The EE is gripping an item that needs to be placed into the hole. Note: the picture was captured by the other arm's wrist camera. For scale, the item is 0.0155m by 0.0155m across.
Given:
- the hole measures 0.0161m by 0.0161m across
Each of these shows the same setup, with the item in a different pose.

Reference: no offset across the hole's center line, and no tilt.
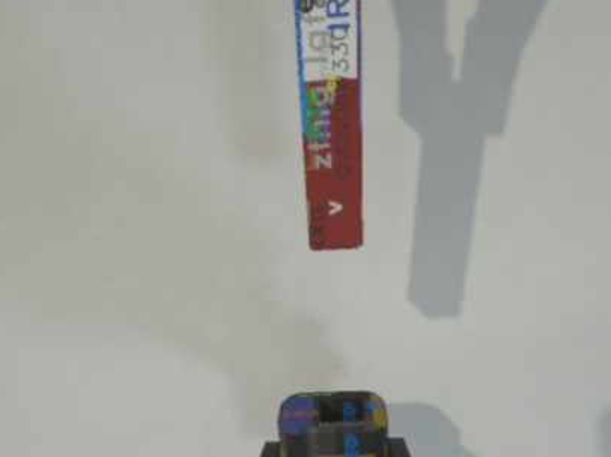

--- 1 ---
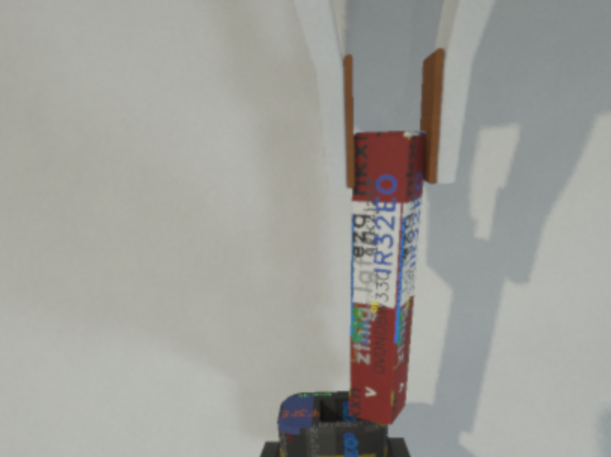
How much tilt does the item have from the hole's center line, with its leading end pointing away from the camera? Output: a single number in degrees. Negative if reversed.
0

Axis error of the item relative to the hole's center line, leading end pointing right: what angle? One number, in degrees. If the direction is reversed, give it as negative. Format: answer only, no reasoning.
-2

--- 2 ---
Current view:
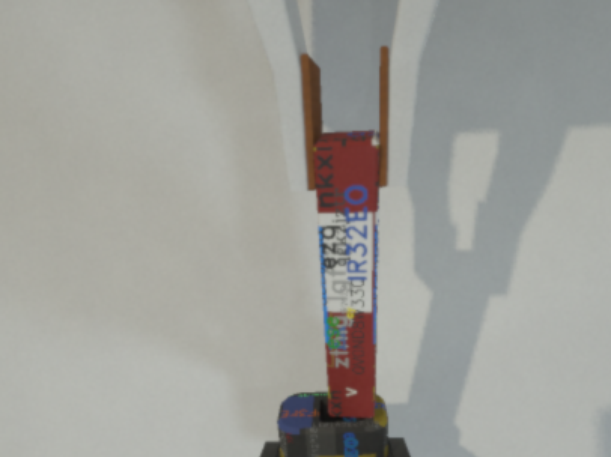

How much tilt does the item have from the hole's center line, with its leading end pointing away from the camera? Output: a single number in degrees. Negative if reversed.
+8

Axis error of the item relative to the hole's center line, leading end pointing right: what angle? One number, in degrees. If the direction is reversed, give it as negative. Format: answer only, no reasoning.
0

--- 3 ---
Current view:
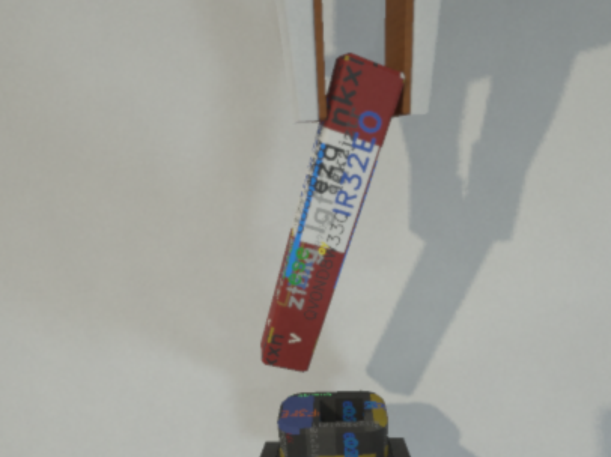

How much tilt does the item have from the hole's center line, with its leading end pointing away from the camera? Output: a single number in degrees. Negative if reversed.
+3

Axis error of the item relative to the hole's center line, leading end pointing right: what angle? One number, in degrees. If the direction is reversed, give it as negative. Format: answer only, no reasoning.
-20

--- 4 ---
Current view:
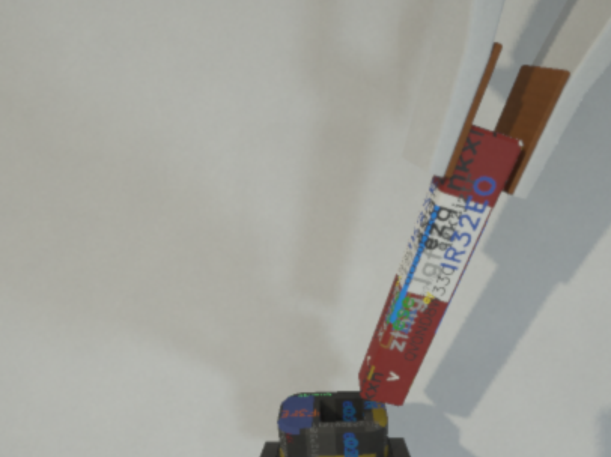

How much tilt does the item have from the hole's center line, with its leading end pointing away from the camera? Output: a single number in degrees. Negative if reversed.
+5

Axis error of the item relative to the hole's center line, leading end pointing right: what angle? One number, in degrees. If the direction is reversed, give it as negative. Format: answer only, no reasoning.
-19

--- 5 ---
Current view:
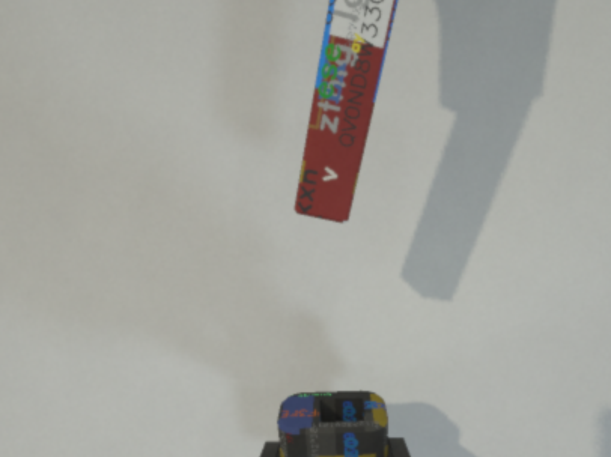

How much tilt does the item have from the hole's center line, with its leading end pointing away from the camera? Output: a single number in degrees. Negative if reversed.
+1

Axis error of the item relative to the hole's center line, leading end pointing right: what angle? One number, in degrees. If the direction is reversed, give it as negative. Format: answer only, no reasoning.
-15

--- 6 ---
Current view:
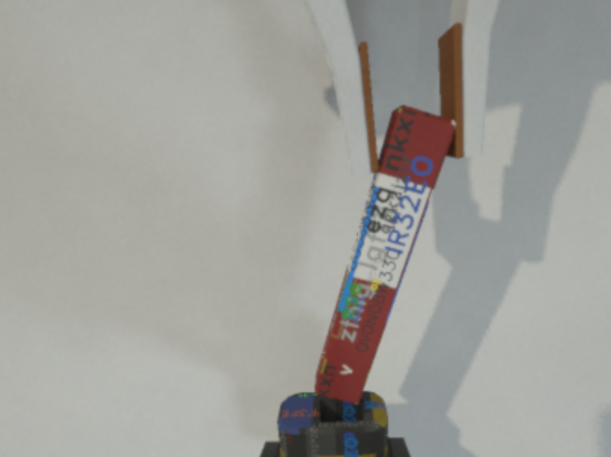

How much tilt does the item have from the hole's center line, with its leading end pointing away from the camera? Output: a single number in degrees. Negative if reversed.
-1

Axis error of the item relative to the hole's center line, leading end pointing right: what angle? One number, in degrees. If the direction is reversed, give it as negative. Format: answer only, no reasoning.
-18

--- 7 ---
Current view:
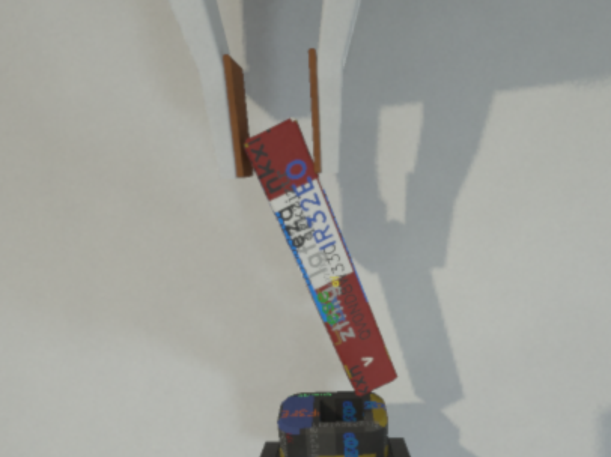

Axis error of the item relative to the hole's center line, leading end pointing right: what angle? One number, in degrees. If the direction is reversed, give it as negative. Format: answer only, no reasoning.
+20
